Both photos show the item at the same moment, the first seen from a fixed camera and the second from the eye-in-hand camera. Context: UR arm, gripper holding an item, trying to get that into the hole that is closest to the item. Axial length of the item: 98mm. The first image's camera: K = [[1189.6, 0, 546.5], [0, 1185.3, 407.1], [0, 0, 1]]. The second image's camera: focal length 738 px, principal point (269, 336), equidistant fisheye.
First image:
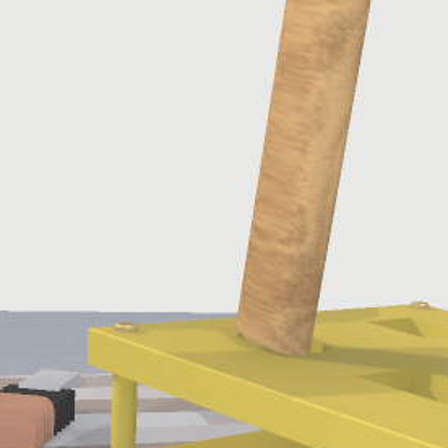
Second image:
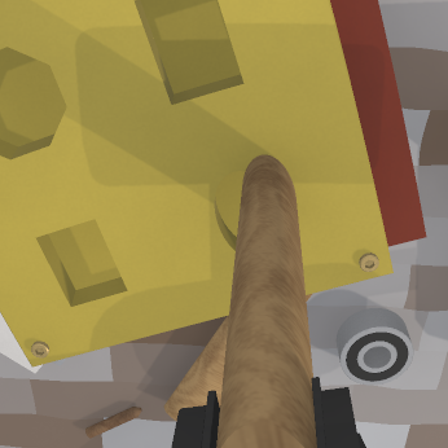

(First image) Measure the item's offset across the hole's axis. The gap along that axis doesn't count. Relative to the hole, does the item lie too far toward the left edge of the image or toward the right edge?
It lies too far toward the left edge.

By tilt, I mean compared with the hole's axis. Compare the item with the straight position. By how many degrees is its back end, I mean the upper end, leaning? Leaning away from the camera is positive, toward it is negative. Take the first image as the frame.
-5°

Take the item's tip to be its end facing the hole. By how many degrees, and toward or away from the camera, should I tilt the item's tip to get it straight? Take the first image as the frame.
5 degrees, toward the camera.

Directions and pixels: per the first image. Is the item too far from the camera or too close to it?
Too close to the camera, by 7 mm.

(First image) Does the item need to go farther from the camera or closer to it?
Farther from the camera, by 7 mm.

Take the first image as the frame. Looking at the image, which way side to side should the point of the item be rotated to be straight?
Right

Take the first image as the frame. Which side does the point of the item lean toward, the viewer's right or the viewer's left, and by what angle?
The viewer's left, 6°
